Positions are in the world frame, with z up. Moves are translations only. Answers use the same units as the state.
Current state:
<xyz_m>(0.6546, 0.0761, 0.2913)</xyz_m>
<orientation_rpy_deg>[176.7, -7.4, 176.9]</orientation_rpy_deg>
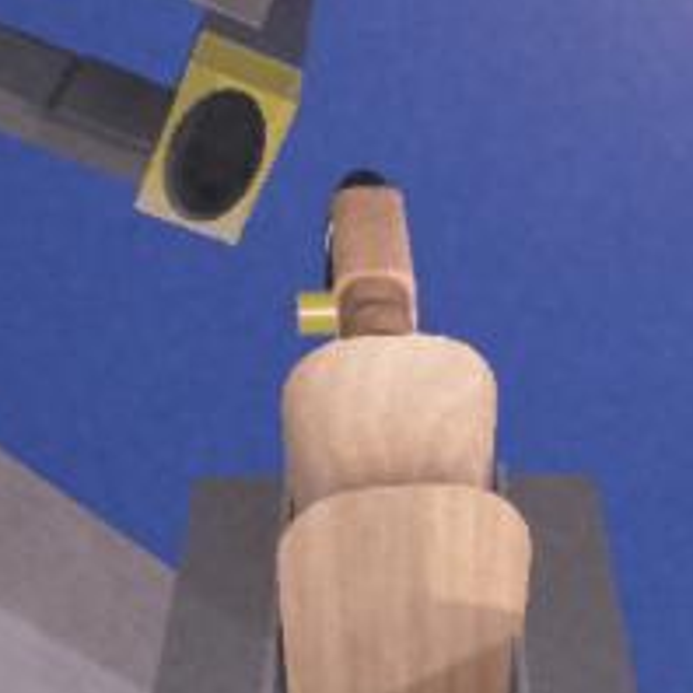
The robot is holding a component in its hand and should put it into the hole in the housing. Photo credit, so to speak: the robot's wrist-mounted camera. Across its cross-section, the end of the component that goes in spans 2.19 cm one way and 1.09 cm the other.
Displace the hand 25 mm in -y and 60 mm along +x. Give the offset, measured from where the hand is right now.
(0.0600, -0.0250, 0.0000)
